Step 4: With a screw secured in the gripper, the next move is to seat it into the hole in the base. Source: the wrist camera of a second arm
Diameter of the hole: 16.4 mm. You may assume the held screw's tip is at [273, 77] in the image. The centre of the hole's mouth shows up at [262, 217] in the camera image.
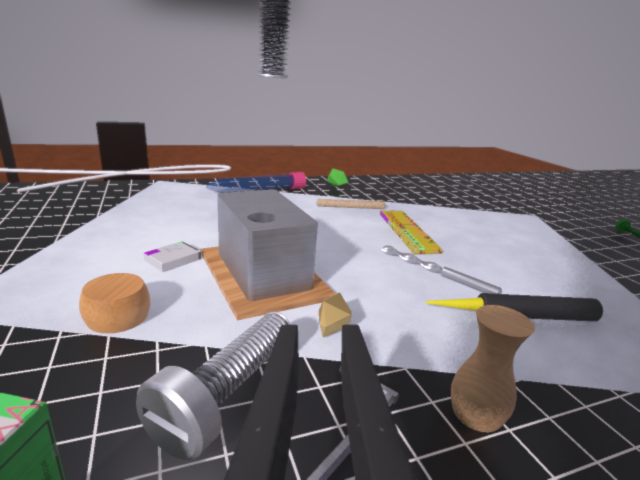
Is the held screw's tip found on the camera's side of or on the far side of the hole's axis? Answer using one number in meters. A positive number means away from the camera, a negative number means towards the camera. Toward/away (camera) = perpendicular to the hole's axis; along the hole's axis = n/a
+0.0117
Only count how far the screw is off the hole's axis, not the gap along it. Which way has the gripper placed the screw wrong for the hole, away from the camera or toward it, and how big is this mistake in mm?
Away from the camera, 11.7 mm.
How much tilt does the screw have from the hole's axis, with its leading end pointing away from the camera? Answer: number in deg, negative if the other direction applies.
0
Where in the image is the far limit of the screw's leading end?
[273, 76]
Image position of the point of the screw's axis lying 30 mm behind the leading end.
[274, 11]
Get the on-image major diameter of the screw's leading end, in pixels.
28 px
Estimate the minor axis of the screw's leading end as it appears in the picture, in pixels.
1 px
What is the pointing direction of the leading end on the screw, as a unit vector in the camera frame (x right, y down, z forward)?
[-0.07, 0.92, 0.39]
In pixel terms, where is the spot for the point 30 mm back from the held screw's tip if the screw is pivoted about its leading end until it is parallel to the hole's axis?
[274, 11]
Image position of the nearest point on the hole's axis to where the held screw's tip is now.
[264, 77]
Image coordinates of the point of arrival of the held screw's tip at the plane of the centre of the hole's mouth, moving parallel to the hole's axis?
[269, 210]
